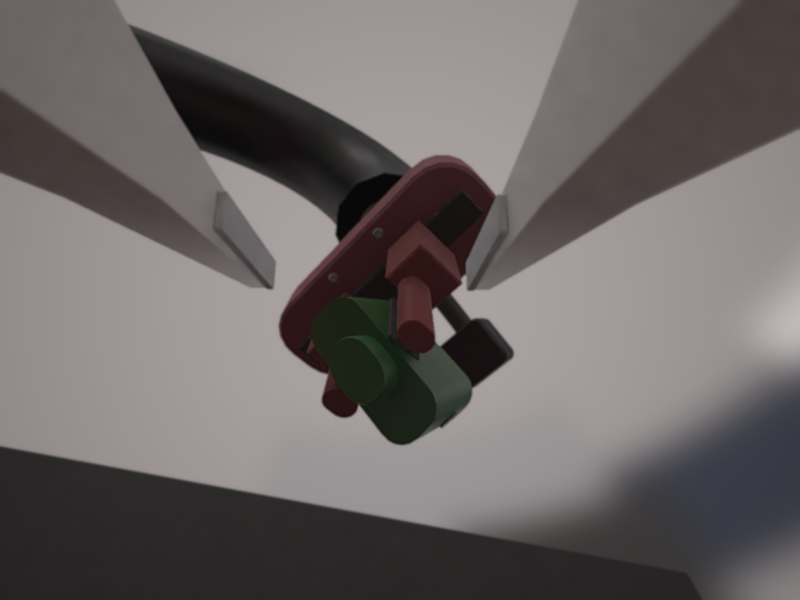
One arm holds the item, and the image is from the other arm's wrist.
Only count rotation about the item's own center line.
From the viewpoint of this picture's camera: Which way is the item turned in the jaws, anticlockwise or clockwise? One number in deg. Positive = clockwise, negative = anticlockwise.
-6

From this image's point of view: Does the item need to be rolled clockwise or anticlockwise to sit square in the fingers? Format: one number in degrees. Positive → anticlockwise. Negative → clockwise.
-6

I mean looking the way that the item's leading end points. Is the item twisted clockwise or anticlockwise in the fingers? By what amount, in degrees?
Clockwise, 6°
